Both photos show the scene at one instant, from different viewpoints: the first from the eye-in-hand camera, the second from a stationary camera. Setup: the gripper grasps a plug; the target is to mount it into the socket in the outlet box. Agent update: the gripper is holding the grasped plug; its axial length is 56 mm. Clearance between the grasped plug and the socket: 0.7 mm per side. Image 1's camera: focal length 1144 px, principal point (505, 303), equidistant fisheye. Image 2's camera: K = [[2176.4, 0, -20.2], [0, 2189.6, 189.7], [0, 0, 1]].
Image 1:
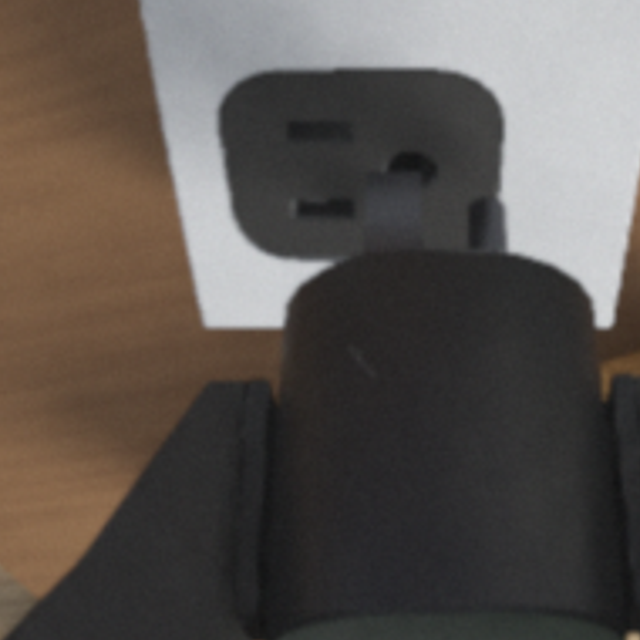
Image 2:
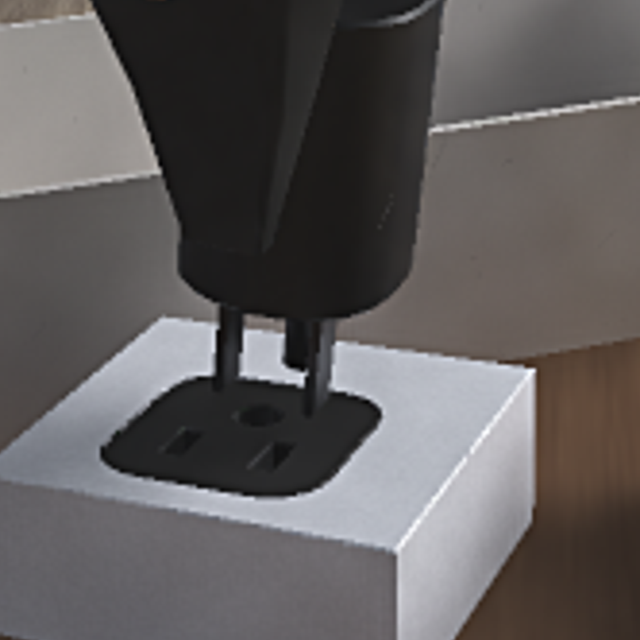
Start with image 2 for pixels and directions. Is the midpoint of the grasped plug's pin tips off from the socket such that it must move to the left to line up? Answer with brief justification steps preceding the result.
Tip at (283, 381), socket at (242, 432)
Gap along the axis ≈ 3.8 mm
Pushed straight in, it lands at (284, 407)
Its miss has a component of 43.0 px to the right
Scale that way ≈ 7.51 px/mm
Offset = 43.0 / 7.51 = 5.7 mm
Final answer: Yes
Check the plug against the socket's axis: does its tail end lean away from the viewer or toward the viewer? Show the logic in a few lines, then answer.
If it were straight, the plug would be seen about 66° from end-on
It's seen about 64° from end-on
Its tail end leans 66 - 64 = 2° toward the viewer, so its tip points away from the viewer
Final answer: Toward
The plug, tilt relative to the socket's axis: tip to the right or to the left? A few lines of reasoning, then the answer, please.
Tip at (283, 381)
30 mm back along its center line: (304, 173)
If it were straight, that would be at (278, 169)
The difference has a component of 25.3 px to the right
At about 7.74 px/mm, that's 25.3 / 7.74 = 3.3 mm
Its tail end leans asin(3.3 / 30) = 6° that way, so its tip points to the left
Final answer: Left
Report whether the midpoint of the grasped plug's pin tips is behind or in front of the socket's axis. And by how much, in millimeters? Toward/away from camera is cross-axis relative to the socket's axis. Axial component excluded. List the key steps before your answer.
Image 2: tip at (283, 381), socket at (242, 432)
Image 1: tip at (438, 207), socket at (362, 172)
Let g be the gap along the axis, d the offset away from image 2's camera, and s the offset to the right in image 2
s ≈ 5.7 mm
In image 2 it looks 6.7 mm out along the axis: 0.91 g + 0.42 d = 6.7
In image 1 it looks 9.5 mm across the axis (right is positive): 0.89 d + 0.46 s = 9.5
Solving: g = 3.8 mm, d = 7.7 mm
Final answer: Behind, 7.7 mm
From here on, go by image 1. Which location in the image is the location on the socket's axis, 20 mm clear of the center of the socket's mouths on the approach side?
(355, 294)
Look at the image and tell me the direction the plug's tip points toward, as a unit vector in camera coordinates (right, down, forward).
[-0.04, -0.82, 0.56]
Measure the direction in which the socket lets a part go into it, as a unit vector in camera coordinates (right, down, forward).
[-0.05, -0.75, 0.66]
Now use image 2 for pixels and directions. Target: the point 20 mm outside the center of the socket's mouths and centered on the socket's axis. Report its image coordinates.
(237, 291)
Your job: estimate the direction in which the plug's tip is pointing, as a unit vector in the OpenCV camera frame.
[-0.04, 0.93, 0.37]
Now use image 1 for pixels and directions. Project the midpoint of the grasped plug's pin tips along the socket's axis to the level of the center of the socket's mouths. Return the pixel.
(438, 185)
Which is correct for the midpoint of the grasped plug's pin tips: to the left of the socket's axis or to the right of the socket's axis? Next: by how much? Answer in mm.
Right, 9.4 mm
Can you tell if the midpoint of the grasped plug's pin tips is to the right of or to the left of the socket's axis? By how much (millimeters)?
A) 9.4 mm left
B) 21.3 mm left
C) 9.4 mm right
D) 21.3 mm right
C
